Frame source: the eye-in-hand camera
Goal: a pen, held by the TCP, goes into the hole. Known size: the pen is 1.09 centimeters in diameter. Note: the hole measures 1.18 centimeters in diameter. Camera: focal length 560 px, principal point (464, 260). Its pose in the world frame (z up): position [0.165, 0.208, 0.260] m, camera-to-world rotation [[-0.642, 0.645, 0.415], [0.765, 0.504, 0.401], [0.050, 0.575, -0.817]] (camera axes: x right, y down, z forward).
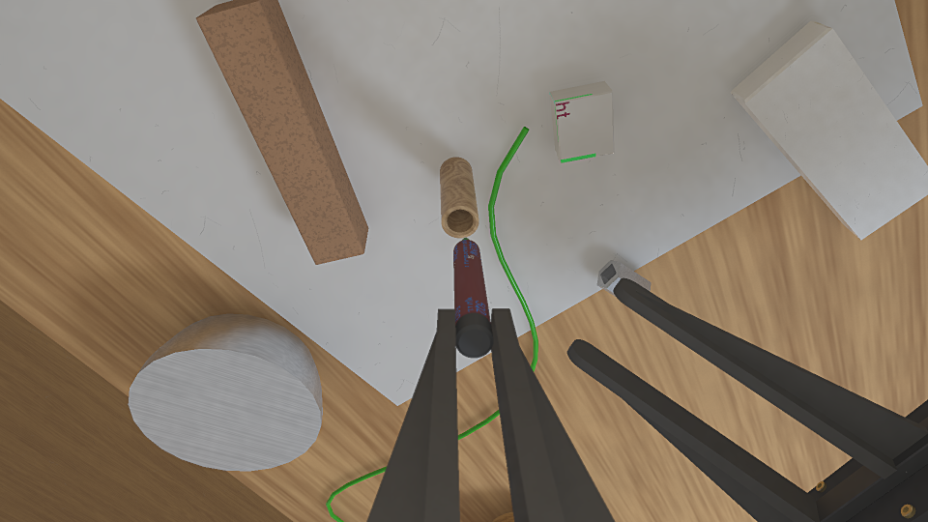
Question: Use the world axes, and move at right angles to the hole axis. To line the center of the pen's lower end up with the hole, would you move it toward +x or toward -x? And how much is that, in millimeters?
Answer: 3.4 mm -x
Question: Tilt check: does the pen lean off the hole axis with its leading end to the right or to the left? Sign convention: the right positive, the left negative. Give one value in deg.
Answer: 0.2
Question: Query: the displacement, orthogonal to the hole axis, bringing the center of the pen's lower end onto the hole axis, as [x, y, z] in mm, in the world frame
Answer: [-3.4, -5.6, 0.0]
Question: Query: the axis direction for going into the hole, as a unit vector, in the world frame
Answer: [0.00, 0.00, -1.00]
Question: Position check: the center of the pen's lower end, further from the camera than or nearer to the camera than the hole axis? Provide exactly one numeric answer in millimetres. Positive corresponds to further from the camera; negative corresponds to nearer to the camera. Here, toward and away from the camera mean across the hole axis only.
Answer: 6.3
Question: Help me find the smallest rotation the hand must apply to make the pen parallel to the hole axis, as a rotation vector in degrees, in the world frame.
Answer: [-10, 10, 0]
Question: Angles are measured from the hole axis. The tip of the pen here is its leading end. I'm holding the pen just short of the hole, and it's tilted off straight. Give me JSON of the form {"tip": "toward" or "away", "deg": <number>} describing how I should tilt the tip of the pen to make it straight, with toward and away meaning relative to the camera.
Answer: {"tip": "toward", "deg": 14.4}
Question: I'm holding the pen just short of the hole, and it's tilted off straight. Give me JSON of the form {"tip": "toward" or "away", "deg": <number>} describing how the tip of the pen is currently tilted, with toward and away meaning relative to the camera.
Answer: {"tip": "away", "deg": 14.4}
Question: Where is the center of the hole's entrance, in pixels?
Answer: (460, 222)
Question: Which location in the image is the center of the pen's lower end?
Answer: (465, 237)
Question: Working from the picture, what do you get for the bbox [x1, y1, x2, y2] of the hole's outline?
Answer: [446, 210, 473, 233]
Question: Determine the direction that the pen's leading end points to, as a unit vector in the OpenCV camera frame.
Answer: [-0.03, -0.35, 0.93]
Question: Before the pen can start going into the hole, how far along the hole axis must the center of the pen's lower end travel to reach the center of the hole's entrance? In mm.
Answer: 3.1 mm
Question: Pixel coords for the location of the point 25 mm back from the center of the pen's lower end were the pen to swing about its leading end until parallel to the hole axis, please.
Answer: (468, 271)
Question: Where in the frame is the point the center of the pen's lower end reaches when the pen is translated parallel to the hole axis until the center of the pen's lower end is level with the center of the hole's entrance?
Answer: (465, 234)
